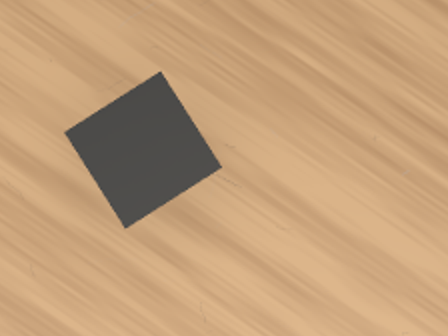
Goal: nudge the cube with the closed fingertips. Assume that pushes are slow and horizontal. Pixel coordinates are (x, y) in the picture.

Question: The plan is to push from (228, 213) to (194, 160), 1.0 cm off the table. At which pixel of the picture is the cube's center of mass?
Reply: (145, 152)

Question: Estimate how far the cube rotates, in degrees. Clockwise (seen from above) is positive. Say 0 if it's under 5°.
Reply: -21
